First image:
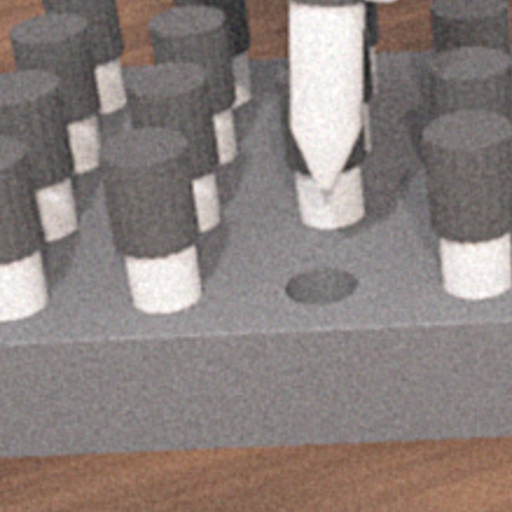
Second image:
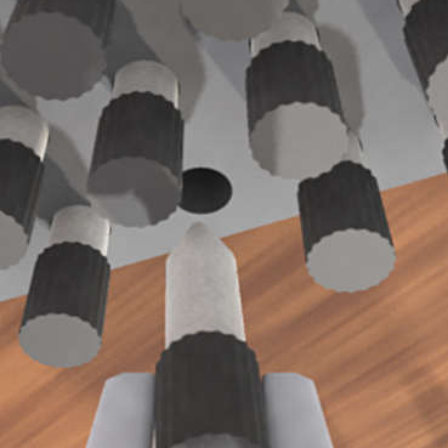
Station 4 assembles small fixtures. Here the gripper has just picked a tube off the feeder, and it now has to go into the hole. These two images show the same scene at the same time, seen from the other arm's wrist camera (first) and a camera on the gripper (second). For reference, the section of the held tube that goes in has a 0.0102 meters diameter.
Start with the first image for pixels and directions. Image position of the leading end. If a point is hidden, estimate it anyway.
[325, 185]
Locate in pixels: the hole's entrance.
[321, 286]
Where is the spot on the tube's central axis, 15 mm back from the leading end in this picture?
[326, 87]
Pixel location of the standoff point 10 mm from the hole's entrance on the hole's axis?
[314, 227]
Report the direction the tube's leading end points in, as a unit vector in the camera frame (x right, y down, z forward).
[-0.03, 0.90, 0.44]
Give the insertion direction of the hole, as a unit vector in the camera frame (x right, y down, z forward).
[0.07, 0.85, 0.53]
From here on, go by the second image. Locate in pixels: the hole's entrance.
[201, 191]
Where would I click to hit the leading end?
[198, 228]
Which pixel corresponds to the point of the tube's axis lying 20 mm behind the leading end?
[204, 320]
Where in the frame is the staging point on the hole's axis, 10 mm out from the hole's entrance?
[200, 233]
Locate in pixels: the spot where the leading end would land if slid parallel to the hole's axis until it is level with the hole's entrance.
[199, 168]
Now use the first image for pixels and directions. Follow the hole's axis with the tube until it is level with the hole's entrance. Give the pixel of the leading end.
[334, 268]
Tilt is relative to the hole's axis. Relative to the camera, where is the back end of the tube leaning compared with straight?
Away from the camera
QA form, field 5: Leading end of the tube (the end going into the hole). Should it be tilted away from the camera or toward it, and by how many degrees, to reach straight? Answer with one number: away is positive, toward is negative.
5°
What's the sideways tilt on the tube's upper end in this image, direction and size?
Right, 6°
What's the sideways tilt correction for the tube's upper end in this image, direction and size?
Left, 6°
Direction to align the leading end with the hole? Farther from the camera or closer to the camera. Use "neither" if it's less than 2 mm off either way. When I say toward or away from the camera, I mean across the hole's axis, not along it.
Closer
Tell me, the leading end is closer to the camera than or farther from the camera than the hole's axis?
Farther
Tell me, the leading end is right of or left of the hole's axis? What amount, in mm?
2.3 mm right
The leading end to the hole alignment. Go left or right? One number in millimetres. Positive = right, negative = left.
-2.3
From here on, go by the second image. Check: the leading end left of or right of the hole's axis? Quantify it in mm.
0.4 mm left
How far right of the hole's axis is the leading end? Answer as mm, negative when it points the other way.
-0.4
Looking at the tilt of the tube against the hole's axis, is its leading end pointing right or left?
Left
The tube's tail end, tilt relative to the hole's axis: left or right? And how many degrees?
3° right
